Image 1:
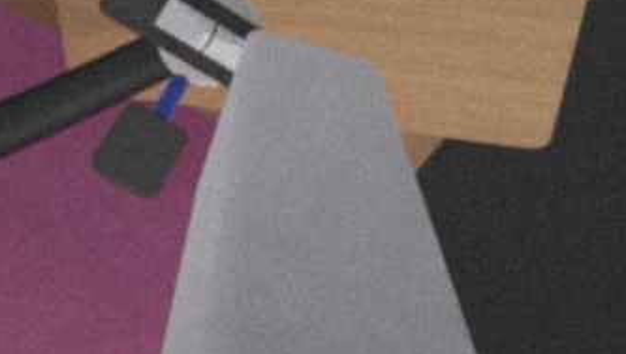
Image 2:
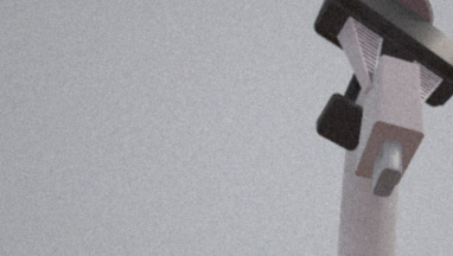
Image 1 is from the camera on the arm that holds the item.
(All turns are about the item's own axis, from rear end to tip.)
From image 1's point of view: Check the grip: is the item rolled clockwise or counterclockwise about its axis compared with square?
clockwise
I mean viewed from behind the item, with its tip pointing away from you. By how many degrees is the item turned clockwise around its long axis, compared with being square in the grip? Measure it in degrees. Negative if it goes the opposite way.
18
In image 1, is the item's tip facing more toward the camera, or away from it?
away
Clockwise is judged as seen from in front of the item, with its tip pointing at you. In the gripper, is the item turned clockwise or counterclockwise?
counterclockwise
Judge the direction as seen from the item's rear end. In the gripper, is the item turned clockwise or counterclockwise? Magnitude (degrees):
clockwise, 18 degrees
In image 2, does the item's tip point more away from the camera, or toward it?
toward
